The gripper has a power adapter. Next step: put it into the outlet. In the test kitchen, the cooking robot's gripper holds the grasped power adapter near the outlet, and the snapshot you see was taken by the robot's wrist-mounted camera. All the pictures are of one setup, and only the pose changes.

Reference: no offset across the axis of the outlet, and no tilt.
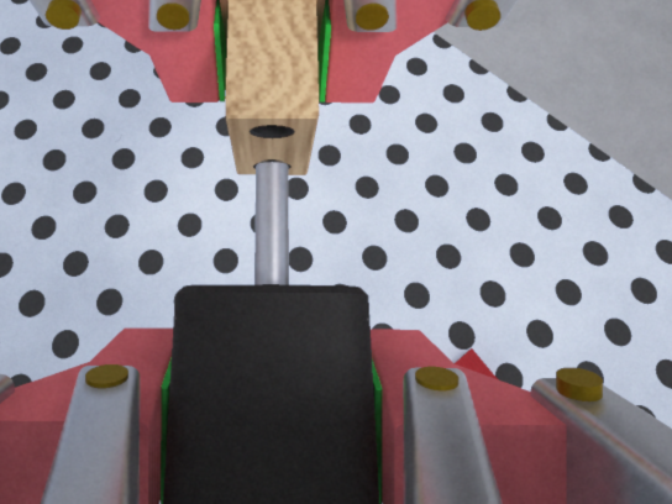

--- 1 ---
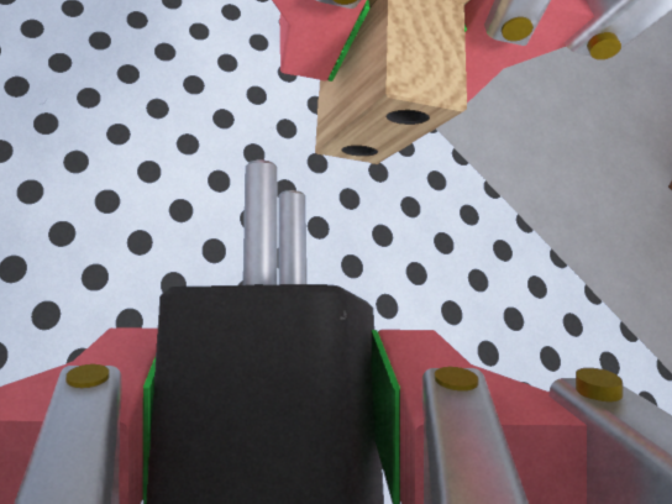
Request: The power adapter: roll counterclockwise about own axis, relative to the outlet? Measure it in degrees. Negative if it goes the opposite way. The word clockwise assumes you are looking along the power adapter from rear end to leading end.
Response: 29
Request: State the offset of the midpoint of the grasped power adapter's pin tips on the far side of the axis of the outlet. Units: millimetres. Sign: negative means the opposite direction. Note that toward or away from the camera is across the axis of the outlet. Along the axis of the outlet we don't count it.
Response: -5.2
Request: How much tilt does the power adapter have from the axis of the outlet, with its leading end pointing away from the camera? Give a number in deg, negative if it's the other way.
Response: -1
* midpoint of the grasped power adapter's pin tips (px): (277, 179)
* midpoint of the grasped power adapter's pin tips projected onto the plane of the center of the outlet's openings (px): (283, 117)
